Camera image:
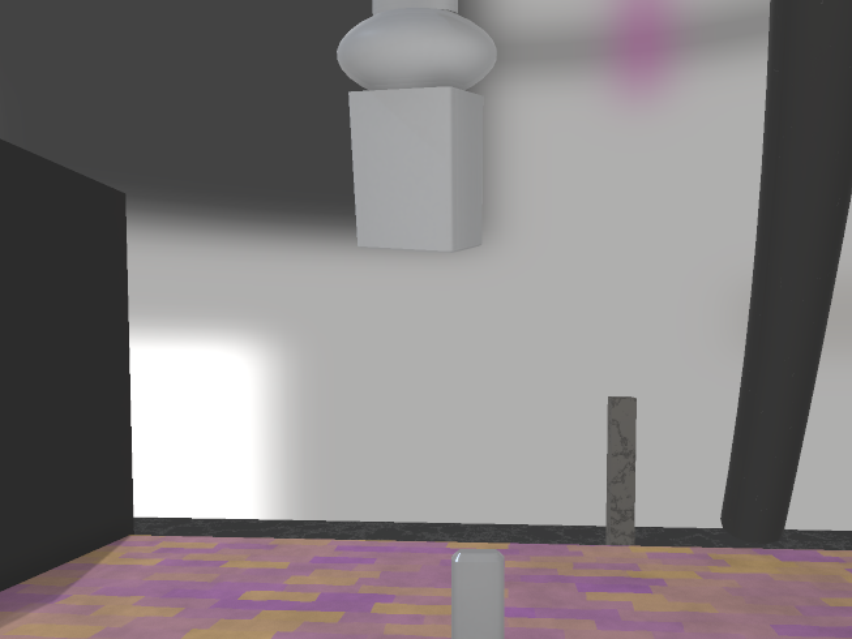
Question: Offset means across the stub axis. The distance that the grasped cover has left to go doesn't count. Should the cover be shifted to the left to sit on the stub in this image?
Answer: No

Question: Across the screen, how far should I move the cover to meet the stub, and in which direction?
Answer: 8.5 mm to the right

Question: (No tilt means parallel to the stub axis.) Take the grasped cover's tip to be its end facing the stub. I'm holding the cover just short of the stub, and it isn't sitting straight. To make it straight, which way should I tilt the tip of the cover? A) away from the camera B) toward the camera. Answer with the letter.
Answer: B

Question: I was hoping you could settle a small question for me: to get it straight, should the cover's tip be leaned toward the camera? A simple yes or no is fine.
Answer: Yes

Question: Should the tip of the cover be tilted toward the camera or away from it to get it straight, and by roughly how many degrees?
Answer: Toward the camera, 15°

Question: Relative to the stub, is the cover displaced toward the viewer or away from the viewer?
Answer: Away from the viewer

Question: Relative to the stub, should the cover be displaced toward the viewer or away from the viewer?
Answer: Toward the viewer
